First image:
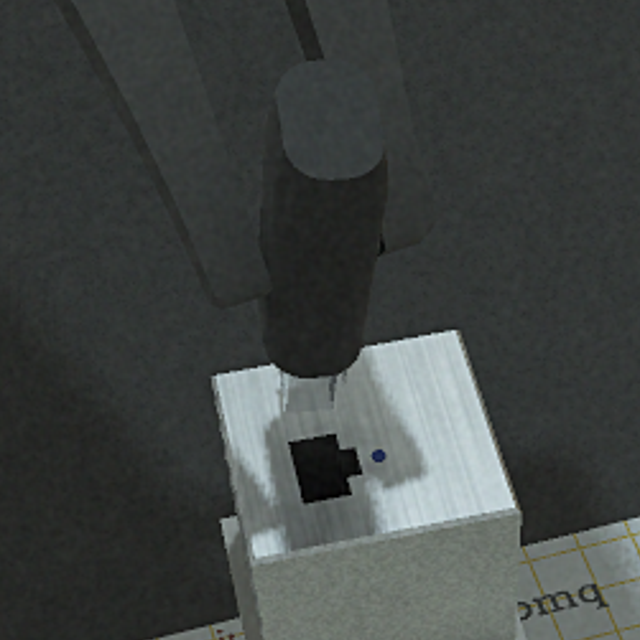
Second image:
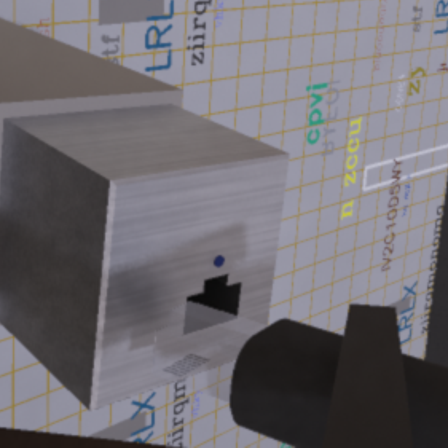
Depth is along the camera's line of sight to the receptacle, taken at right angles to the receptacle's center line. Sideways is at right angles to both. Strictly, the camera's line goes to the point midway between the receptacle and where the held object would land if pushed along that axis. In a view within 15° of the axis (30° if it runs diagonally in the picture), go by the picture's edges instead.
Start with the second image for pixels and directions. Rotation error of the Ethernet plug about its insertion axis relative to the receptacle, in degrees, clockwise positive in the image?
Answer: +3.1
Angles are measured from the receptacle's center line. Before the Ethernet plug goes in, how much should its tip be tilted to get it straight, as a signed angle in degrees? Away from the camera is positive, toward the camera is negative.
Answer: +11.0°
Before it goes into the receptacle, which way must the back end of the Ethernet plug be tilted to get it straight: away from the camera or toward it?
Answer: The back end must be tilted 11.0° toward the camera.
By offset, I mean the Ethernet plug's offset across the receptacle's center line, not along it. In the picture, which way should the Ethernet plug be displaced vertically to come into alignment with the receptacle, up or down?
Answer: Up
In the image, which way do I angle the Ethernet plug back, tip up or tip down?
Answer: Tip up
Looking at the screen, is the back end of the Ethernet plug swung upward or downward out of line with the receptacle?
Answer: upward
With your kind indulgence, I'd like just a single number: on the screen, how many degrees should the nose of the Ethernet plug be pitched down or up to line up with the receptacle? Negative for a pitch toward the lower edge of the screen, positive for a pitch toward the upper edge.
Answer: +14.7°
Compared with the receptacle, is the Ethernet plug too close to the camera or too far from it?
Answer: Too close
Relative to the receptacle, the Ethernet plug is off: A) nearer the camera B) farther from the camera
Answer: A
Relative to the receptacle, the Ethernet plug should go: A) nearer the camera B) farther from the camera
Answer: B
